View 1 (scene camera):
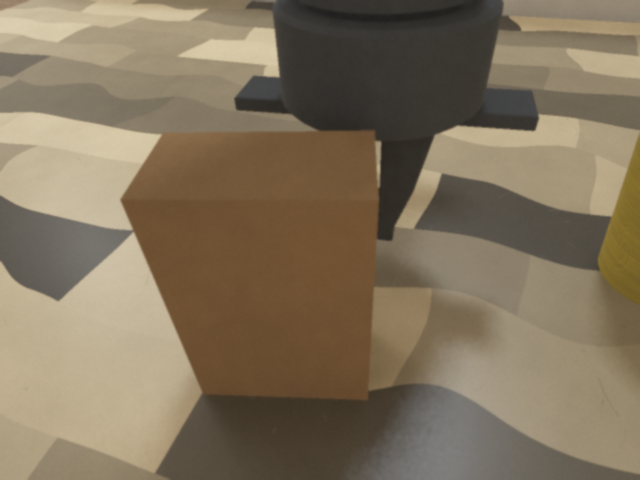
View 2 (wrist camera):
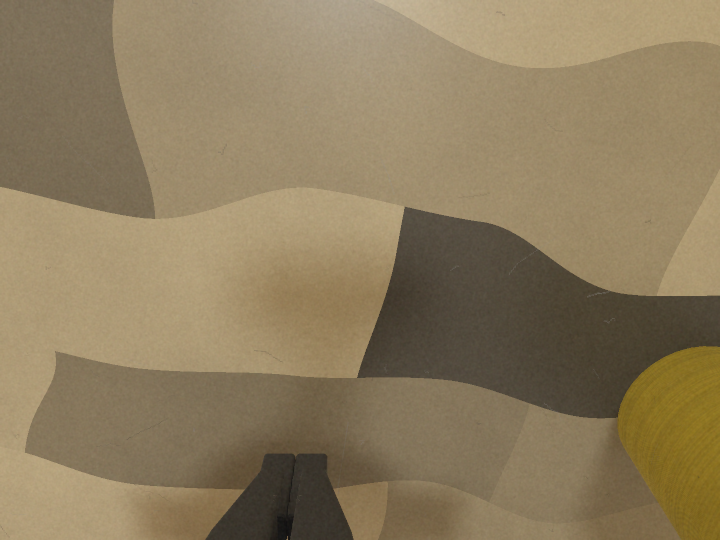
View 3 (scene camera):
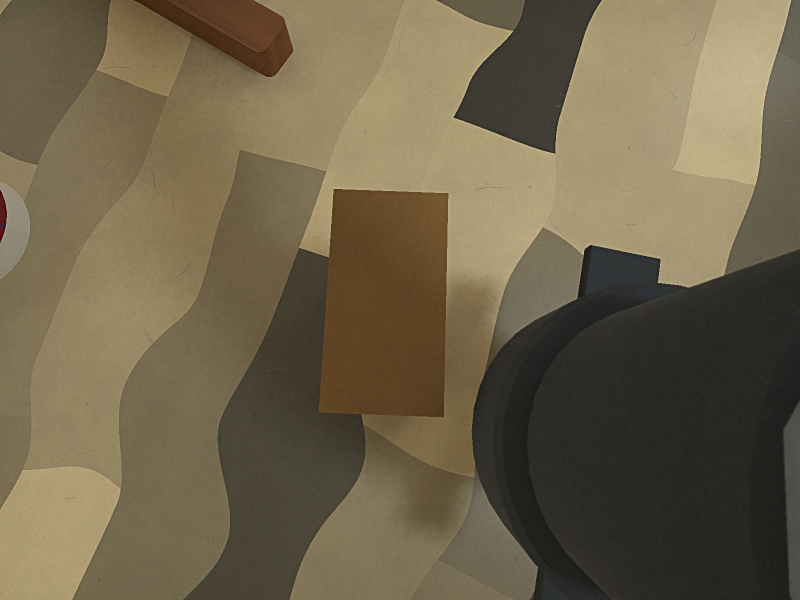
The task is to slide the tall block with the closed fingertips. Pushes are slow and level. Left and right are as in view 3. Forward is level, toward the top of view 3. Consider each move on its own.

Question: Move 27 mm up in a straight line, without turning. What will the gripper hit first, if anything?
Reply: Nothing

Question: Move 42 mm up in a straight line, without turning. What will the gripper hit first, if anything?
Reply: Nothing

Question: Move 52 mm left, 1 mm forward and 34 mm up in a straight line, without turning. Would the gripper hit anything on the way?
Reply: Yes.
